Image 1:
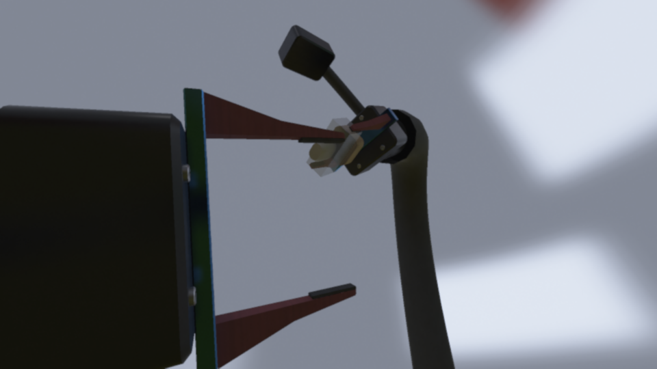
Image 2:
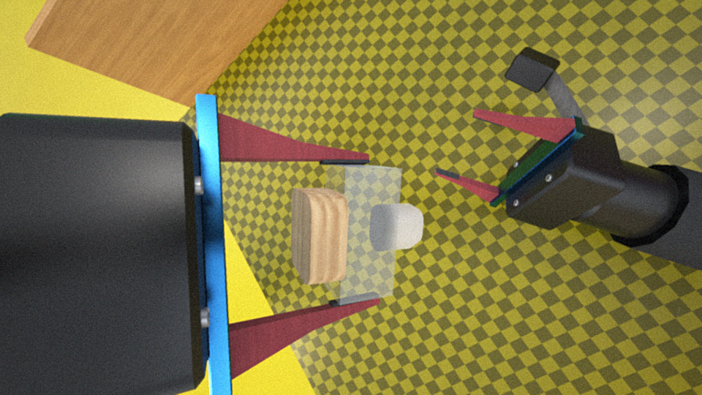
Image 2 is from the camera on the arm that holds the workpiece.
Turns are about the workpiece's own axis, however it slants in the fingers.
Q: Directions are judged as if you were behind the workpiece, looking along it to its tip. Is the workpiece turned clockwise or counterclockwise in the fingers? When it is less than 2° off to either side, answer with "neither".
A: clockwise
